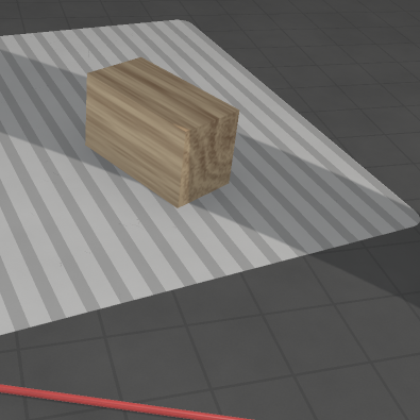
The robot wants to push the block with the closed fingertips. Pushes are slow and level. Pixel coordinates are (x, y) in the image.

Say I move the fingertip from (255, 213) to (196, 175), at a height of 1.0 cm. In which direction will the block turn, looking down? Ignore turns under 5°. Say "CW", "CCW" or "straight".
straight

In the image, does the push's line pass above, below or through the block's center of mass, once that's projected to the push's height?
Through it

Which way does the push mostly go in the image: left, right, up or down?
left
